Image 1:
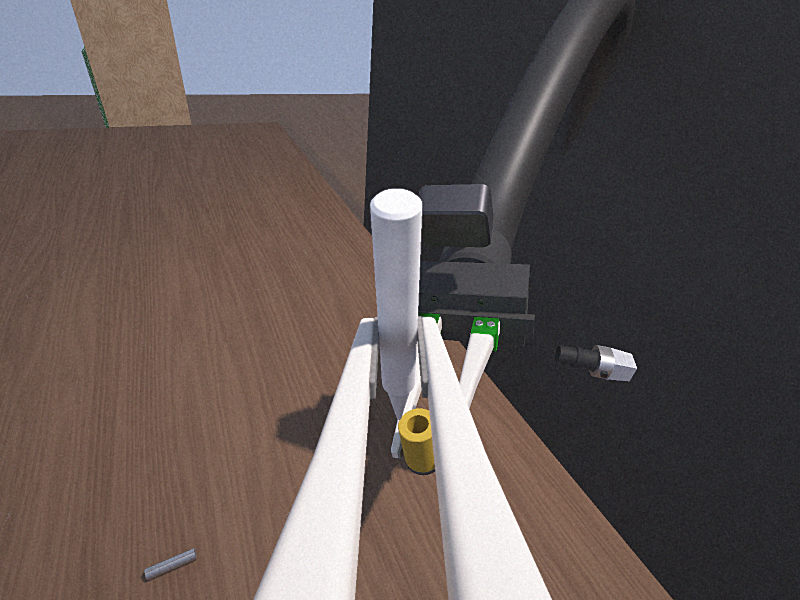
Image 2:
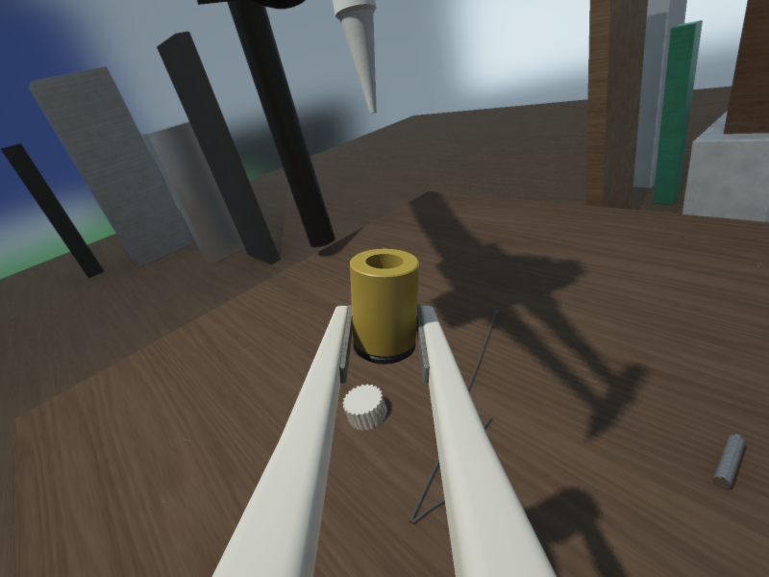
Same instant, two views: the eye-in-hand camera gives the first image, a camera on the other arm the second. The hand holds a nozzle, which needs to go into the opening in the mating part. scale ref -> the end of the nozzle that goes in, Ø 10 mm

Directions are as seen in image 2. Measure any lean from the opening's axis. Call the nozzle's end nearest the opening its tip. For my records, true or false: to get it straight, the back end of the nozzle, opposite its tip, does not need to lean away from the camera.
True
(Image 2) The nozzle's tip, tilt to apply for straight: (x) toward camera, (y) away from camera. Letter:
y
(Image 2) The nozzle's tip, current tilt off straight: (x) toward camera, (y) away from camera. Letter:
x
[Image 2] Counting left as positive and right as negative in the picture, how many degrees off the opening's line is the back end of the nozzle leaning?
10°
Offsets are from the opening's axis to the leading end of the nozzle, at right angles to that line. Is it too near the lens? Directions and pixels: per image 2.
No
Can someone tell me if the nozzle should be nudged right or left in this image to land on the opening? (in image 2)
It should be nudged right.
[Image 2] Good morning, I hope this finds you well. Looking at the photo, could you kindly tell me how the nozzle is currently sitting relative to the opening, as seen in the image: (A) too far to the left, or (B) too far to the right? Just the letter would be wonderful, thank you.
A
